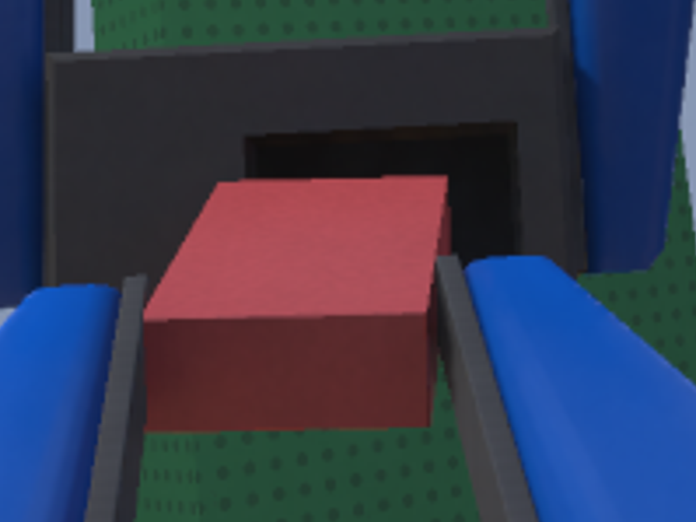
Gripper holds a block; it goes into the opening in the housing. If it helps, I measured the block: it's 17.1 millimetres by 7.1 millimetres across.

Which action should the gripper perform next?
Swing the block's rear end 3° right and 19° up in the image, pivoting on its tip. Shift the block 0.0036 m right and 0.0019 m up in the image. Then push it straight in.
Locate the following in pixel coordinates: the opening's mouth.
[383, 200]
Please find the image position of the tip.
[335, 225]
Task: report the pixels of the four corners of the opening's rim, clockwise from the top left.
[243, 135], [516, 120], [525, 267], [247, 283]
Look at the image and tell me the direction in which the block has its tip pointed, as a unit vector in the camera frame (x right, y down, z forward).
[0.02, -0.09, 1.00]
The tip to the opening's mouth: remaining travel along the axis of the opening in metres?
Unclear when looking along the axis: roughly 0.0000 to 0.0070 m. A side view would help.
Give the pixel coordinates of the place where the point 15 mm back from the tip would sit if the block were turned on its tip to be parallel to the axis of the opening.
[326, 217]
